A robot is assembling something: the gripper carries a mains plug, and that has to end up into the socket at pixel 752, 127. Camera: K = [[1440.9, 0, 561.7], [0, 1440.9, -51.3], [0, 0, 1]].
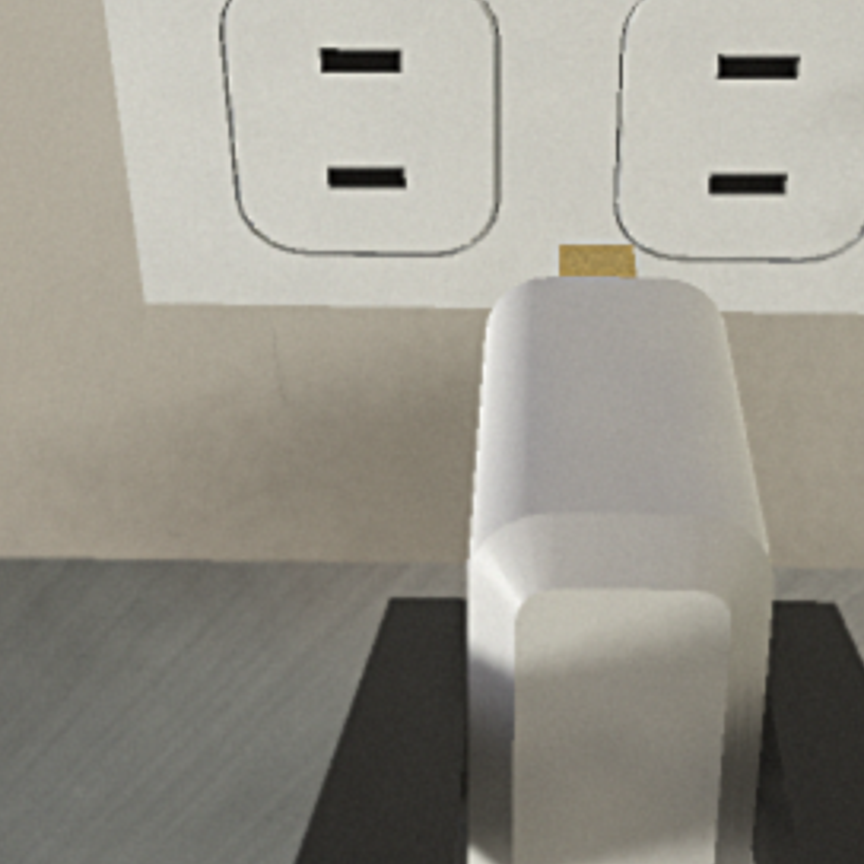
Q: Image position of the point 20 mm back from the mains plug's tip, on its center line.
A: (601, 470)
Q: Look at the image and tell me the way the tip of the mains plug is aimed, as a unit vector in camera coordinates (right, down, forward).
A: [-0.01, -0.33, 0.94]
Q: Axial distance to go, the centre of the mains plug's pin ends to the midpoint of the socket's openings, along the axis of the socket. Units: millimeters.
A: 14.0 mm
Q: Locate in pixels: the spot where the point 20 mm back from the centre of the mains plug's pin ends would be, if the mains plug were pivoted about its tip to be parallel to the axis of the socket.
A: (599, 495)
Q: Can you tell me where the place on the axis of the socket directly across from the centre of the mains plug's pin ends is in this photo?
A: (772, 220)
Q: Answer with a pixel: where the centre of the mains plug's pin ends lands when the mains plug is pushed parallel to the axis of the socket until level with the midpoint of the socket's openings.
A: (591, 215)
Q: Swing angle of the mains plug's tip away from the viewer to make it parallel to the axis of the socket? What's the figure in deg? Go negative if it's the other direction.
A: -7
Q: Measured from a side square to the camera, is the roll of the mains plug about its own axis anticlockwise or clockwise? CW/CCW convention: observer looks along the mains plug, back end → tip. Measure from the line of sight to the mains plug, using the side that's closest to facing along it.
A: Clockwise
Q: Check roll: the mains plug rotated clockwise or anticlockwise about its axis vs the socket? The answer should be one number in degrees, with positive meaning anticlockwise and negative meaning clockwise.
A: 0
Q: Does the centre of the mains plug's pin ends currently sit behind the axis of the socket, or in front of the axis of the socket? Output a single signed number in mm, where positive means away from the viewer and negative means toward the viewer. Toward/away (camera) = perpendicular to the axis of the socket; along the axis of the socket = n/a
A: +8.0
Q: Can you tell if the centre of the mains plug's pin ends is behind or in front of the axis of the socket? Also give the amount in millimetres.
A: 8.0 mm behind
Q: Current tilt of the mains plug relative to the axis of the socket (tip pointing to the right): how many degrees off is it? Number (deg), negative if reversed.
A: -1
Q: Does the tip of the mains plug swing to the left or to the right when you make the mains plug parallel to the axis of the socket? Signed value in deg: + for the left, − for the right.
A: -1
